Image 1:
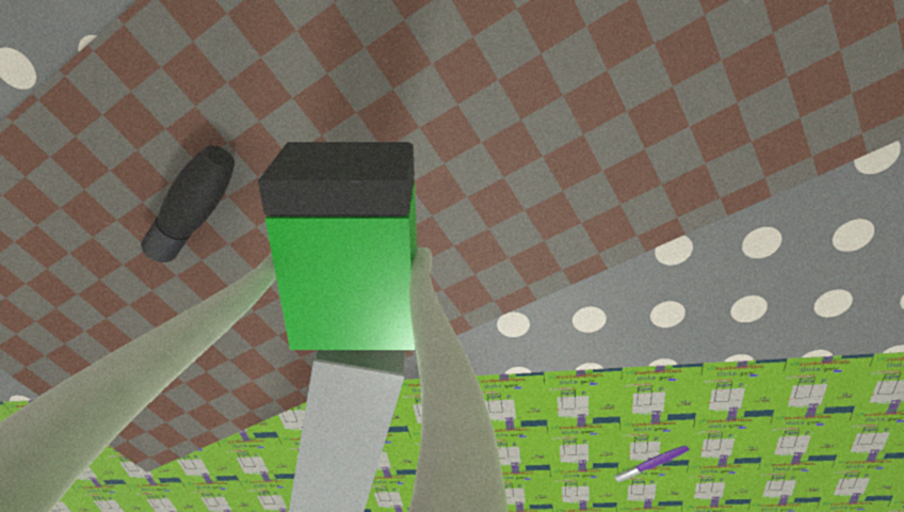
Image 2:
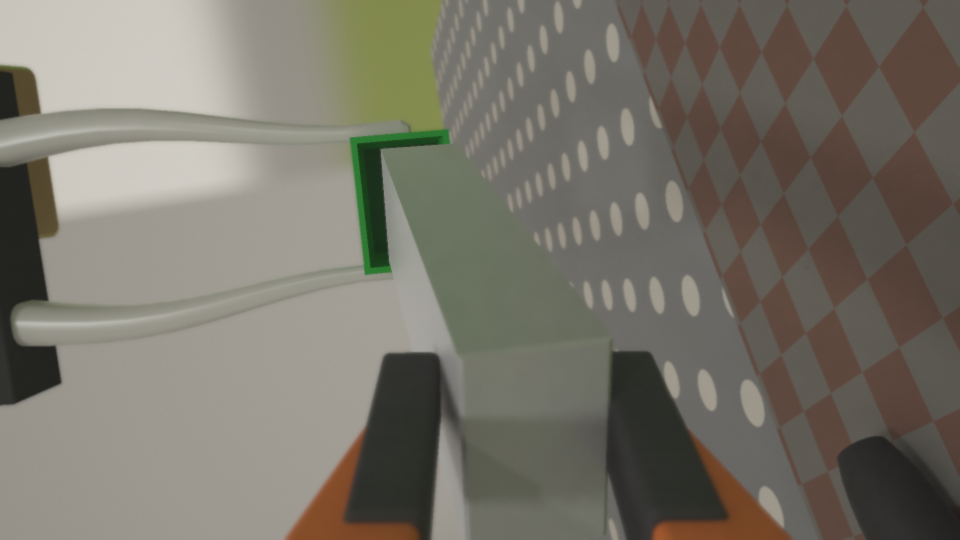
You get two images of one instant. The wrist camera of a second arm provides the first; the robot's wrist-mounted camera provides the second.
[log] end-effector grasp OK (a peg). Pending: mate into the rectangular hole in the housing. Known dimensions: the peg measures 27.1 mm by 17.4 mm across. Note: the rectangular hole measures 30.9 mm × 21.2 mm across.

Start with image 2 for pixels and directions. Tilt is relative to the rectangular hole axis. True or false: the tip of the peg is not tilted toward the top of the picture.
False

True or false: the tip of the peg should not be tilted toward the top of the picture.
True

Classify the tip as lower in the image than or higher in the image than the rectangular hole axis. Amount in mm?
higher, 0.2 mm

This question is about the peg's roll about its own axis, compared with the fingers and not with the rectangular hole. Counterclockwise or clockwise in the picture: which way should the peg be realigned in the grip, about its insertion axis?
clockwise

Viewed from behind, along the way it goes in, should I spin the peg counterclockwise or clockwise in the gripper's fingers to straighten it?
clockwise

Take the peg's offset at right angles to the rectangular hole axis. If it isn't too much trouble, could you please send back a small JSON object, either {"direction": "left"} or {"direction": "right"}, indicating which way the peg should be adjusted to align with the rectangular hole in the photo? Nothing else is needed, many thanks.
{"direction": "left"}

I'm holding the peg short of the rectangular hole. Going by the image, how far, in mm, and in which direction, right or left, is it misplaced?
3.5 mm, right

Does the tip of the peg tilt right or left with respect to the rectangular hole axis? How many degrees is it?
left, 5°

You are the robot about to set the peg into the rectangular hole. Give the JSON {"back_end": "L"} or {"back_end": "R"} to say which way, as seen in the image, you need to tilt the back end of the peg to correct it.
{"back_end": "L"}

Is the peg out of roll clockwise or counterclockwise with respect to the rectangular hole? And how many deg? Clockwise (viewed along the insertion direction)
clockwise, 1°
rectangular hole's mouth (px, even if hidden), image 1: (358, 323)
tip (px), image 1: (363, 347)
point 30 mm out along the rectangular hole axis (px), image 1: (366, 398)
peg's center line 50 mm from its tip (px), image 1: (340, 446)
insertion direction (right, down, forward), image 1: [0.00, -0.86, -0.52]
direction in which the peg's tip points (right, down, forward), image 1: [0.25, -0.79, -0.56]
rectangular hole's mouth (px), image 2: (406, 202)
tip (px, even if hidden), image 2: (422, 202)
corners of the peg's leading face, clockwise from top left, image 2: (382, 150), (454, 145), (458, 251), (391, 258)
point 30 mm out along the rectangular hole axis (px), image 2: (408, 206)
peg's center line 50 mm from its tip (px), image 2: (457, 280)
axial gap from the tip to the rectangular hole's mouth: 11.9 mm
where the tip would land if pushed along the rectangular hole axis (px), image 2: (420, 201)
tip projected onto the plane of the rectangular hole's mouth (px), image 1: (359, 315)
